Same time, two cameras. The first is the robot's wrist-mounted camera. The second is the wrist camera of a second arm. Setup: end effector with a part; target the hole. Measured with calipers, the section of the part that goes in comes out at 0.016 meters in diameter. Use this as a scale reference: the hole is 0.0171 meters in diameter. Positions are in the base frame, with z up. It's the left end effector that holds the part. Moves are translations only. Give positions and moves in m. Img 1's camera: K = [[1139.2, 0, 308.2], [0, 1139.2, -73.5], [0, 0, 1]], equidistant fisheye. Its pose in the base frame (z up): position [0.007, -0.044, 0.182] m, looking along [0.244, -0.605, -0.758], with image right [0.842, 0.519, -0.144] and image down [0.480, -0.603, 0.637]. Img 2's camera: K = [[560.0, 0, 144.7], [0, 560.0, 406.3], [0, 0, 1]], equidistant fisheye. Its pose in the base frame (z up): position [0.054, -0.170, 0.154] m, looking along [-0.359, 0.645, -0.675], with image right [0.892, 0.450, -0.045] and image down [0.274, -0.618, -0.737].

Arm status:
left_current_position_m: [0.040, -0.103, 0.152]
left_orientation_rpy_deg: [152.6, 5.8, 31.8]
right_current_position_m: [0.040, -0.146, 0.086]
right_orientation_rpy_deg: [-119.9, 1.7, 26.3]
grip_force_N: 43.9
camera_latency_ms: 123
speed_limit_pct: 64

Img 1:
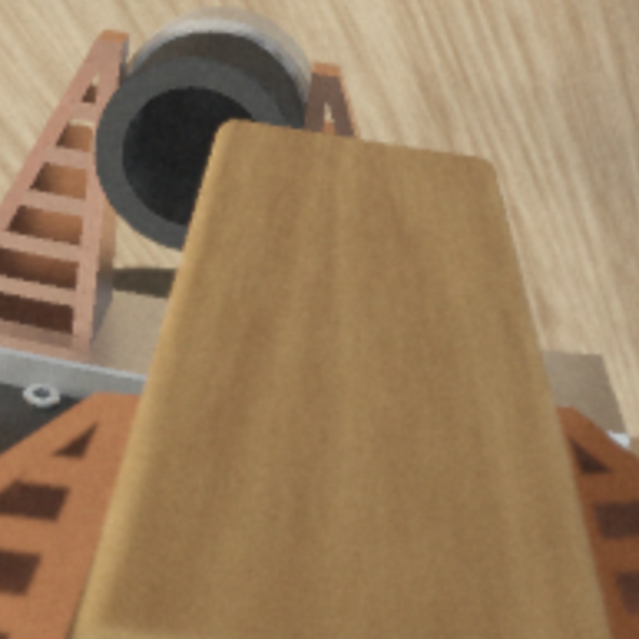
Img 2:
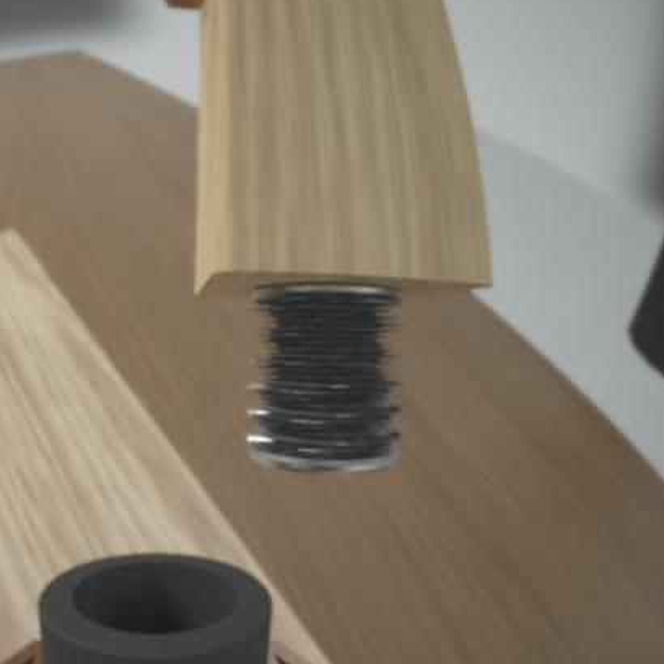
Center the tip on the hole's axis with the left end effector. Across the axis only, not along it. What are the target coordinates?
[0.025, -0.111, 0.153]
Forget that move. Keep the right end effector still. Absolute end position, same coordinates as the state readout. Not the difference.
[0.040, -0.146, 0.086]
